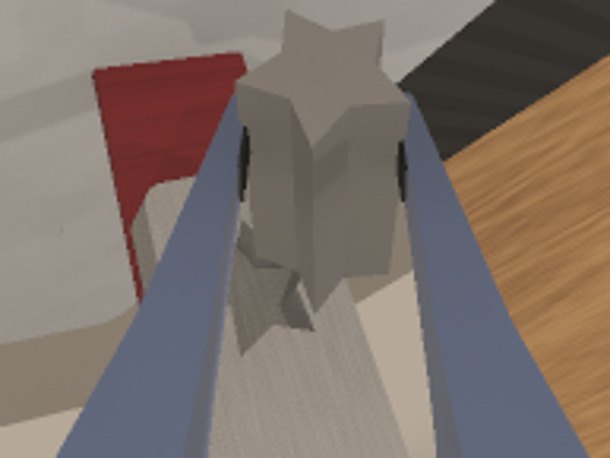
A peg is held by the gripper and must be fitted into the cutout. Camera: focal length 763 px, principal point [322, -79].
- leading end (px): [324, 243]
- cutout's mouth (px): [261, 285]
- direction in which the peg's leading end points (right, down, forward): [0.00, 0.75, 0.66]
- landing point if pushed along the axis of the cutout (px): [285, 285]
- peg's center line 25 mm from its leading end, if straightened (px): [368, 198]

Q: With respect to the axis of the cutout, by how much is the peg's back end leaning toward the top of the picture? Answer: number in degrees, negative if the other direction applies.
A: +4

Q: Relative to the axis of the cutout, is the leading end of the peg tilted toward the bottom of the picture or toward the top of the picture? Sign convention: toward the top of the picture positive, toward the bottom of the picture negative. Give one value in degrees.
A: -4

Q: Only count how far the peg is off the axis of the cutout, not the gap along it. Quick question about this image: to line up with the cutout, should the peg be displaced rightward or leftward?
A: It should be displaced leftward.

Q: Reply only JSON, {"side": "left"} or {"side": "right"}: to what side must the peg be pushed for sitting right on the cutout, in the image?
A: {"side": "left"}

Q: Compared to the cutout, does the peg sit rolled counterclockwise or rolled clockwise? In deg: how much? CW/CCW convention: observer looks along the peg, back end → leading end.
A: 6 deg counterclockwise

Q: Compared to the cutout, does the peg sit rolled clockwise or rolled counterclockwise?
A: counterclockwise

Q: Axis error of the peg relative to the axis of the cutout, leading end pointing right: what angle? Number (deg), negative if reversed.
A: +21

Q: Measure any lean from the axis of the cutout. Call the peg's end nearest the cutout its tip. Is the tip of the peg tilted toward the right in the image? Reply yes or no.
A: yes
